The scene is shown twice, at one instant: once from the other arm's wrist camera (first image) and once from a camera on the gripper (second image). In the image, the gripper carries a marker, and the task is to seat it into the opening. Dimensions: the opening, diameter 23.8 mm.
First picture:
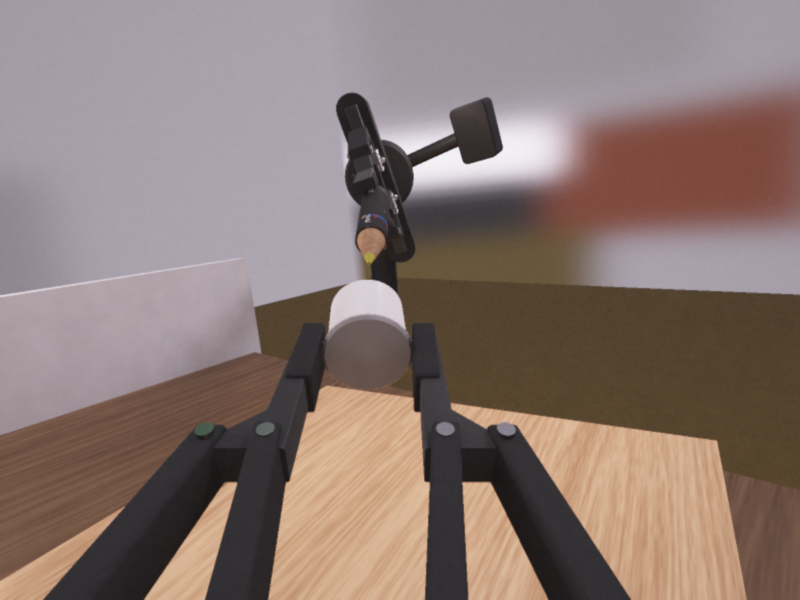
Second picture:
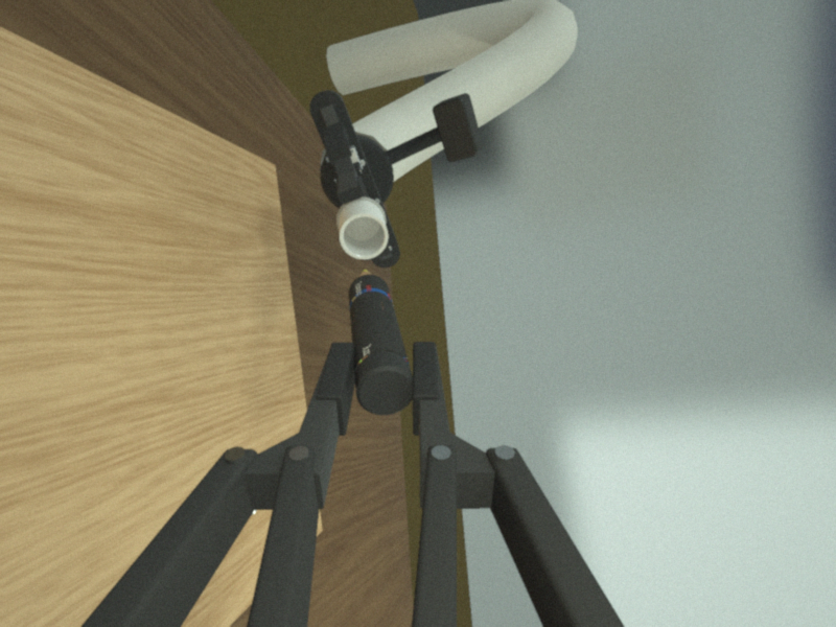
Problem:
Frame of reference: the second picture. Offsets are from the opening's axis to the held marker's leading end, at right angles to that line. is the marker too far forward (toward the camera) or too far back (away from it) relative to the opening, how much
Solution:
too far forward, 1 mm
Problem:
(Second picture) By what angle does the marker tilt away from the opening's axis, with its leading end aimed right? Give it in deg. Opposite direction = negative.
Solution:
-1
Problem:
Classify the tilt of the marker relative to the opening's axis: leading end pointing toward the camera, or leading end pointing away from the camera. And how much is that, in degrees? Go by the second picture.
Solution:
Away, 4 degrees
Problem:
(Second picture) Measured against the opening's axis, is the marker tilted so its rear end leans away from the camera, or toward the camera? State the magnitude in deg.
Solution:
Toward, 4 degrees
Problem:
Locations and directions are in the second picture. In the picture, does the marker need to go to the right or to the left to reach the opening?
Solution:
It needs to go to the right.
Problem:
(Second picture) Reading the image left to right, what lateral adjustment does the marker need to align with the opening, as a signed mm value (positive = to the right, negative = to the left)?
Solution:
+2 mm
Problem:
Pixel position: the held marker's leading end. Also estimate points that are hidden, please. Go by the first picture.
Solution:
(369, 263)
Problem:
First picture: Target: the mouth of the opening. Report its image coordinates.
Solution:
(366, 311)
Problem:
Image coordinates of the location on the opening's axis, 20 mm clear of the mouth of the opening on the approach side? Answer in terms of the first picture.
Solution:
(366, 288)
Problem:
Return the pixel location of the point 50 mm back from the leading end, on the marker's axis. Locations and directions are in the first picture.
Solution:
(372, 226)
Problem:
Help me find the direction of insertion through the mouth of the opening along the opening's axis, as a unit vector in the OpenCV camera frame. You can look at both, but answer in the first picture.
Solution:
[0.07, 0.48, -0.87]
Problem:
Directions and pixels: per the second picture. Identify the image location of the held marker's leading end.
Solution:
(365, 271)
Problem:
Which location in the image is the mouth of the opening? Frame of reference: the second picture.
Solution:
(364, 237)
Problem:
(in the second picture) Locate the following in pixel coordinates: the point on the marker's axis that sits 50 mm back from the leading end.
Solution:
(372, 315)
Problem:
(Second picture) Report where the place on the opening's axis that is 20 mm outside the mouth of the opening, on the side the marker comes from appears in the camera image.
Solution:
(366, 249)
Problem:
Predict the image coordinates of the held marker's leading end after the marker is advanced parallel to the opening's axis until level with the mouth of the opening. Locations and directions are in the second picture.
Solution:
(359, 235)
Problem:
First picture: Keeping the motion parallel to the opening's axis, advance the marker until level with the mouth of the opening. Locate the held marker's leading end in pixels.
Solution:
(371, 315)
